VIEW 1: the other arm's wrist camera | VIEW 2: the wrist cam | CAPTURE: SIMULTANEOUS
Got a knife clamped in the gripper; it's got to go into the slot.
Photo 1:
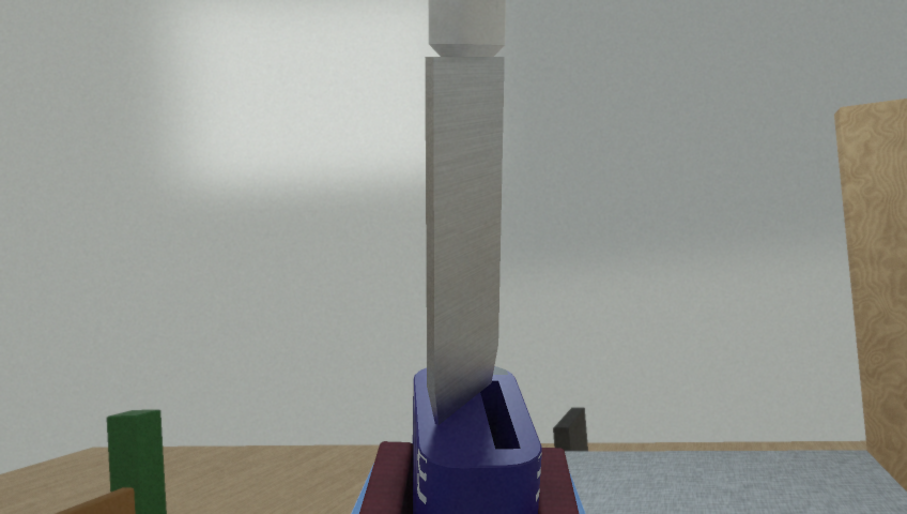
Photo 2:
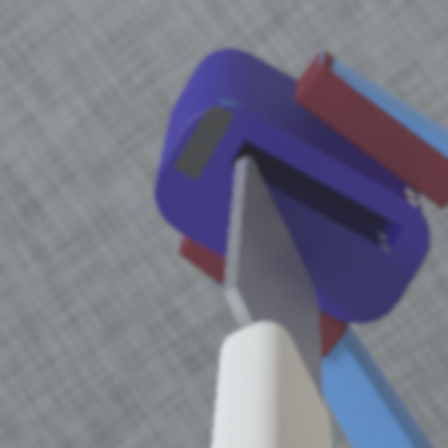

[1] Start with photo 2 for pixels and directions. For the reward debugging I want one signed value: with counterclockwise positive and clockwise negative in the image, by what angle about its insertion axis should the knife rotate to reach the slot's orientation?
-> 35°
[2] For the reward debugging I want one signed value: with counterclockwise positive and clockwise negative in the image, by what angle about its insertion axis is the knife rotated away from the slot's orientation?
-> -35°
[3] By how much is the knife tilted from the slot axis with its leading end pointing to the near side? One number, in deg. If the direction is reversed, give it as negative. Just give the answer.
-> +1
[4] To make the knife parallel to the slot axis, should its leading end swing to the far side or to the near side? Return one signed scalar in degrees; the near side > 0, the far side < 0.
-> -1
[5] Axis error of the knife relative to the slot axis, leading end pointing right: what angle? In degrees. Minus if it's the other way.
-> +1
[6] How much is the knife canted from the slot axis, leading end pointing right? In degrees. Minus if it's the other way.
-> +1
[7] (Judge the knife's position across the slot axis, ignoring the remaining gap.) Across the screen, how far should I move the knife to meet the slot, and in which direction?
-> 6.2 mm to the right
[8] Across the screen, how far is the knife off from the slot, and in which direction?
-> 6.2 mm to the left
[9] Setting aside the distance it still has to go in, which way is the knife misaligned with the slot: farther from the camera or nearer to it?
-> Farther
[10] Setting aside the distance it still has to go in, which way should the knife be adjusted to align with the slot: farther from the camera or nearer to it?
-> Nearer
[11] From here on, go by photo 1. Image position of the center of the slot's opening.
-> (497, 411)
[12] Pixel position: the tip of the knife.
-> (465, 402)
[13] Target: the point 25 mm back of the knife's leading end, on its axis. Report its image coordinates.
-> (466, 279)
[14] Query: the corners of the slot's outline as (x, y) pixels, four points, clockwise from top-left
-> (477, 380), (498, 380), (520, 448), (495, 449)
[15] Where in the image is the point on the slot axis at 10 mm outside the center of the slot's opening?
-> (499, 363)
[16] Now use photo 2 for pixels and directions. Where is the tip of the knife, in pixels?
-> (278, 217)
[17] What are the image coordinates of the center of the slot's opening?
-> (317, 196)
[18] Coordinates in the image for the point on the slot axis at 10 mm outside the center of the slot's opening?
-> (319, 214)
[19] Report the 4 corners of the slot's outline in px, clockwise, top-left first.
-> (244, 139), (404, 227), (389, 252), (230, 164)
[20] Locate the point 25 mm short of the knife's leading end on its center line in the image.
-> (277, 270)
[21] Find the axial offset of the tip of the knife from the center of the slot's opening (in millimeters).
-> 0.3
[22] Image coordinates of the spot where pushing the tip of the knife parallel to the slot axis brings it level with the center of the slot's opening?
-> (278, 217)
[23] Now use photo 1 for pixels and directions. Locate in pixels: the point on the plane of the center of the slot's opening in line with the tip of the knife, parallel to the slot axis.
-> (464, 403)
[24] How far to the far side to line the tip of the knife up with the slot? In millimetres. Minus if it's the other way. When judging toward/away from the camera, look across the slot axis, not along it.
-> -2.7
